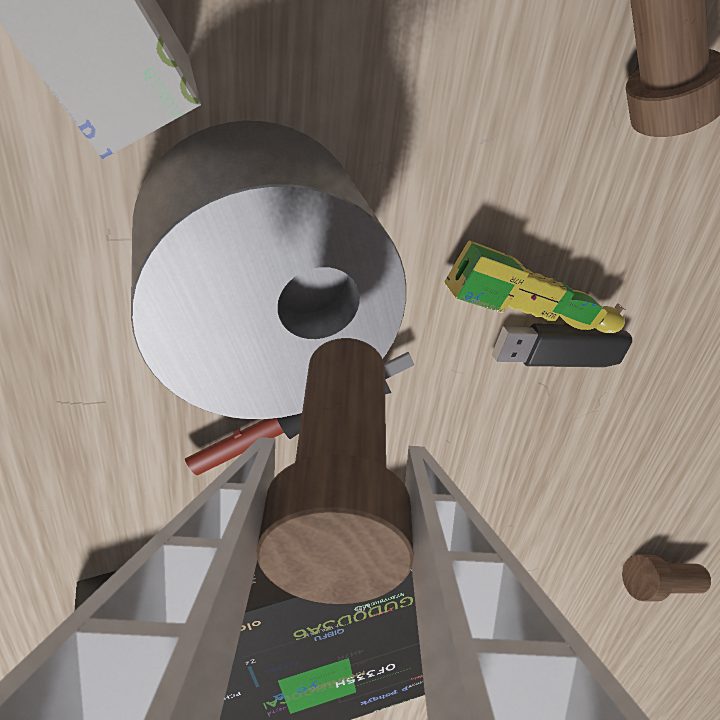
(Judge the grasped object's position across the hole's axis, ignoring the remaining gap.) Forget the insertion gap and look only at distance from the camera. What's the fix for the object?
Move it toward the camera.

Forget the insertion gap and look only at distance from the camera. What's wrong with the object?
Too far from the camera.

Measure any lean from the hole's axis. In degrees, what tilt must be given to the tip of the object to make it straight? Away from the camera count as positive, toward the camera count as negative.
-6°

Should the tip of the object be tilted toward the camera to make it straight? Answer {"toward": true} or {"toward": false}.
{"toward": true}

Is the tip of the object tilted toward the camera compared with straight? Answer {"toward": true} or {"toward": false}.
{"toward": false}

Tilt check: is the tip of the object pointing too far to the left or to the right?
right

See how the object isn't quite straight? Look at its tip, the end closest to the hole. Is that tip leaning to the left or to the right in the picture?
Right

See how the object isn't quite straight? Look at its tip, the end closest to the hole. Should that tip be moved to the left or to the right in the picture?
Left

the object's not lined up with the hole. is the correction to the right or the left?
to the left

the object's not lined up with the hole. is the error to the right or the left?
to the right
